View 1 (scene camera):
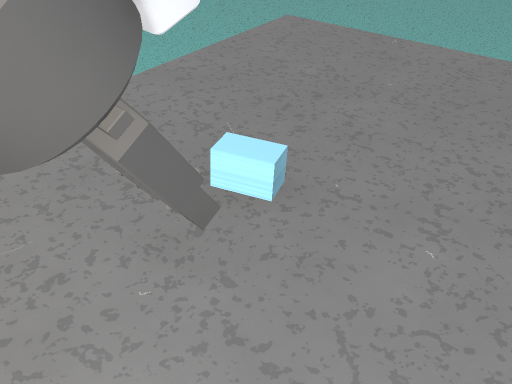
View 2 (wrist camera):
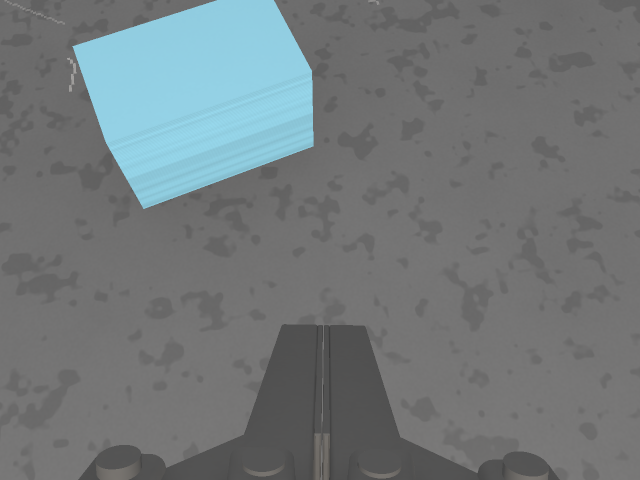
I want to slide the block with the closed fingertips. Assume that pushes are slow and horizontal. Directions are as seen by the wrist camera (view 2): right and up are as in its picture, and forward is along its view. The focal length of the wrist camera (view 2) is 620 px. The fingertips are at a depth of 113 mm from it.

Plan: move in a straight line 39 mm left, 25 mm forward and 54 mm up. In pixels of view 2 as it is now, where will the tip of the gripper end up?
(145, 101)

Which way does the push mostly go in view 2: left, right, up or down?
up

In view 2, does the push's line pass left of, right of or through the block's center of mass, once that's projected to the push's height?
Left of it

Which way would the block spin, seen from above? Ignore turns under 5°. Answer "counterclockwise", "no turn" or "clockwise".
clockwise

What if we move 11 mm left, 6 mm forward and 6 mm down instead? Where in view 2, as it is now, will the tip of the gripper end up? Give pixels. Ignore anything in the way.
(268, 393)
